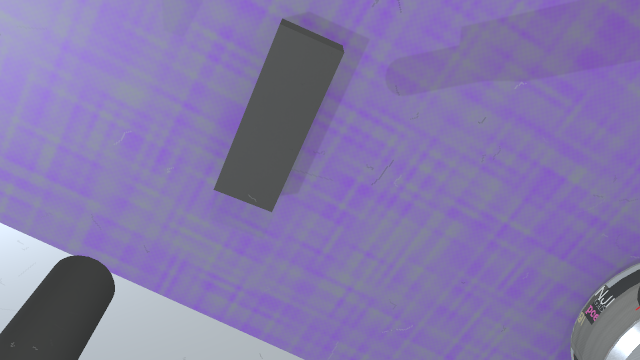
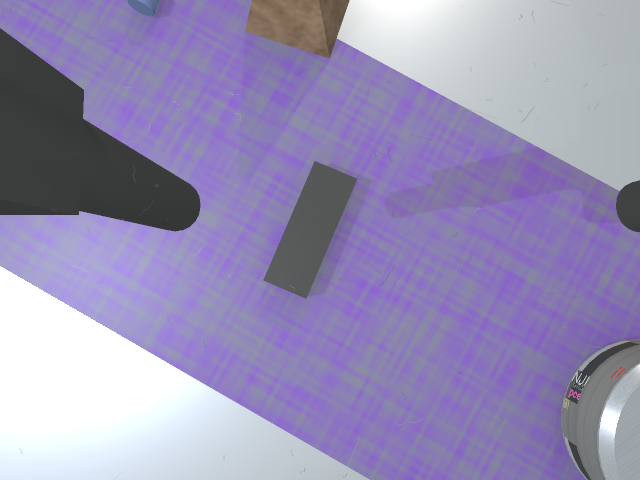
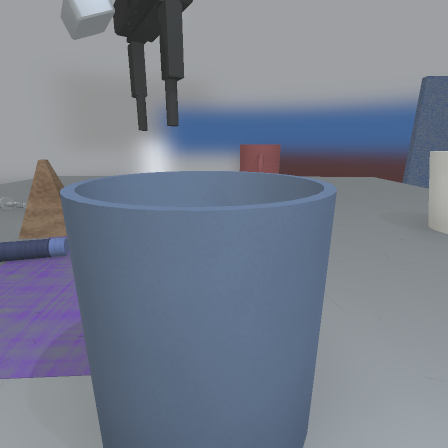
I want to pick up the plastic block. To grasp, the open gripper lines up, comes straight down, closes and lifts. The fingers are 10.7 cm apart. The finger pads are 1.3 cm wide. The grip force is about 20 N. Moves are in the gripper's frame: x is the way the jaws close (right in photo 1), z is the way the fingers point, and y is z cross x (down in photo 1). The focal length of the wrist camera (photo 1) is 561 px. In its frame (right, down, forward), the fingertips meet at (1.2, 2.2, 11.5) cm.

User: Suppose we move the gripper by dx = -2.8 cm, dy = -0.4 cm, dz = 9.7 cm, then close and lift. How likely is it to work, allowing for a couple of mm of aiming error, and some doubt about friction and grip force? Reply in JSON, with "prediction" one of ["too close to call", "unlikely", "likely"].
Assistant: {"prediction": "too close to call"}

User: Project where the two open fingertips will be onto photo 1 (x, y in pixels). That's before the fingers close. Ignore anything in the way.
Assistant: (125, 120) and (421, 124)

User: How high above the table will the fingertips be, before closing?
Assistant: 1.4 cm

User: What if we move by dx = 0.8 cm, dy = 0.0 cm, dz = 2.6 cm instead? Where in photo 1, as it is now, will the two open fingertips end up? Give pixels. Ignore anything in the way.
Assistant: (184, 223) and (615, 229)
